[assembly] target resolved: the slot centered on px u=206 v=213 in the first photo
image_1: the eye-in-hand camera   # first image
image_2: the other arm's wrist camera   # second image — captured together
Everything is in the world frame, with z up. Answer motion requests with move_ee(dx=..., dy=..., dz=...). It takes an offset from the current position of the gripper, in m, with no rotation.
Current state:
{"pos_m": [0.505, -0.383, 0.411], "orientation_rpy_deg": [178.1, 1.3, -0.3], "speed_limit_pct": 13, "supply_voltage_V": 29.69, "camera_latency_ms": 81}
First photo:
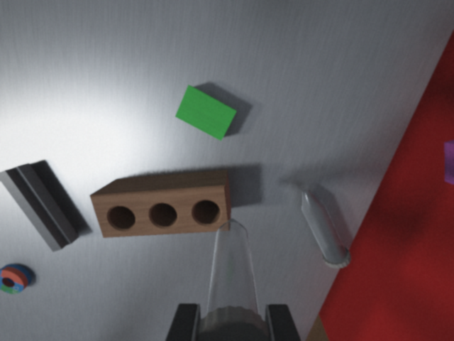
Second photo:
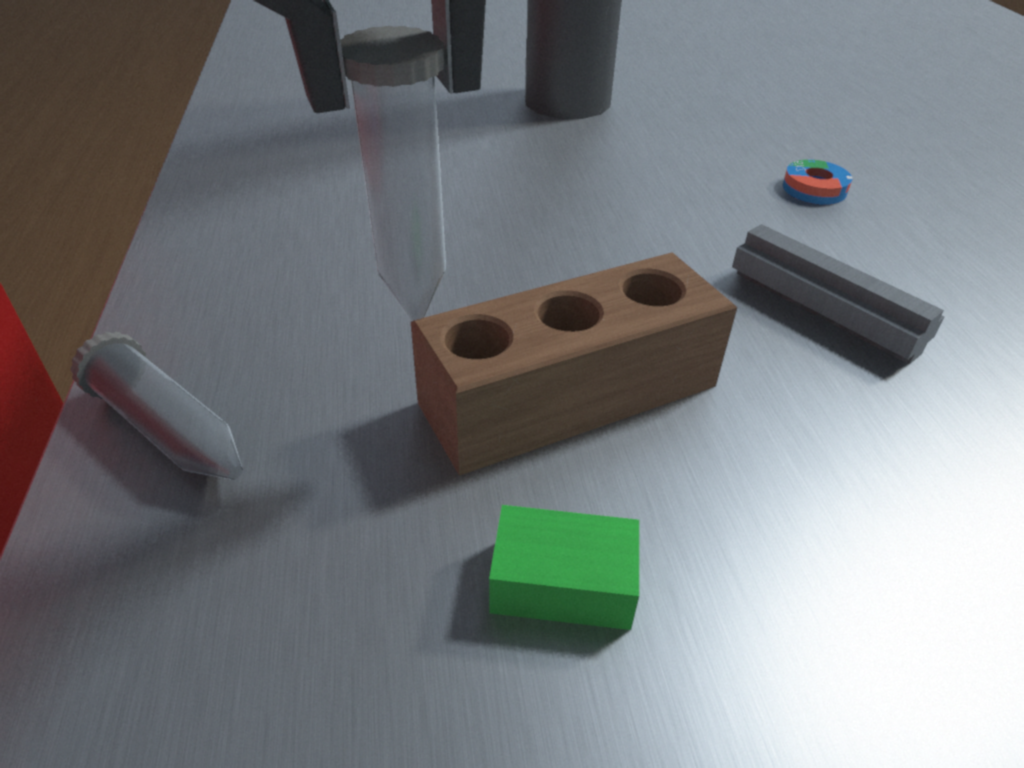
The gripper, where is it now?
[0.505, -0.383, 0.411]

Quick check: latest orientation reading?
[178.1, 1.3, -0.3]

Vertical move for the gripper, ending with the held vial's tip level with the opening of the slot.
move_ee(dx=0.000, dy=0.000, dz=-0.017)

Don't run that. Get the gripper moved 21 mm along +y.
move_ee(dx=0.000, dy=0.021, dz=0.000)
